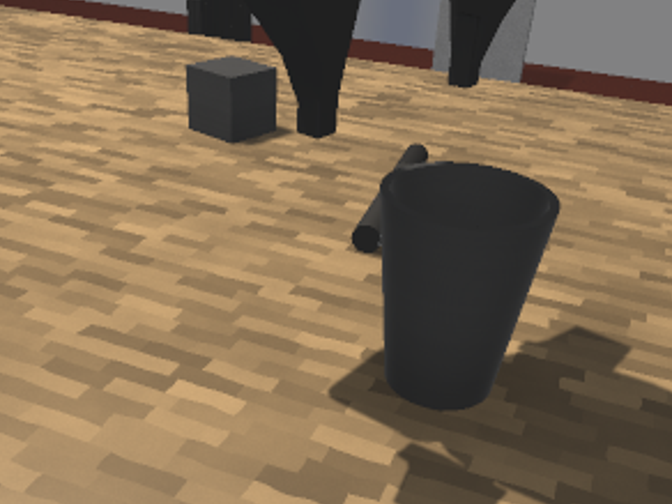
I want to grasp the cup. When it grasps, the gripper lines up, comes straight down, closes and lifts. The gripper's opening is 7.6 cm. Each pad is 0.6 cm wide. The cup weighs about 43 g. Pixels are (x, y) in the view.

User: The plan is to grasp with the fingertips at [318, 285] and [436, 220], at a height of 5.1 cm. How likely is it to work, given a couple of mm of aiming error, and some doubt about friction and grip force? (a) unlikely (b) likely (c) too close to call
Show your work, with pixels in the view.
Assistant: Way in: clear.
The fingers overlap it by 2.8 cm from their tips.
They meet a corner or a slope.
That's too steep for friction to hold.
Answer: a
